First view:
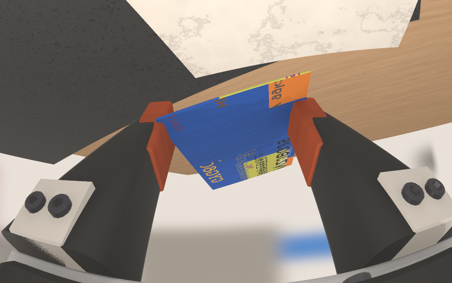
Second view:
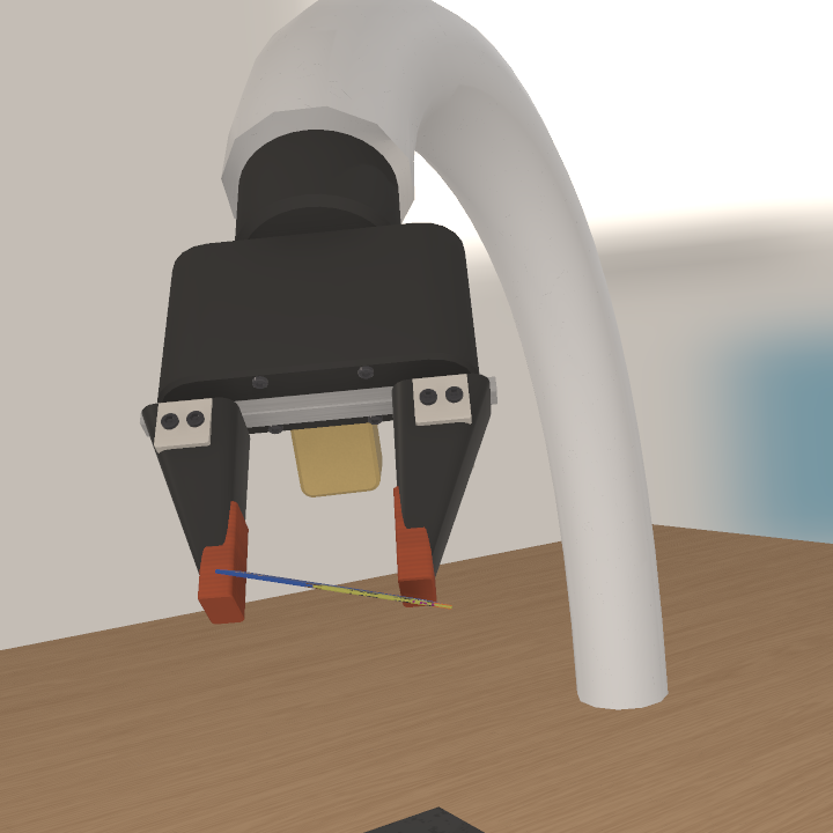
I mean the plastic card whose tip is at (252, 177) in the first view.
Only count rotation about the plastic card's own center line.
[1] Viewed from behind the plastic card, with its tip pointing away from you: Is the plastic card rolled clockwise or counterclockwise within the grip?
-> counterclockwise

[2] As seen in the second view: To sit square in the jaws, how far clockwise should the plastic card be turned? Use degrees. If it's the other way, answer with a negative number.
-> -14
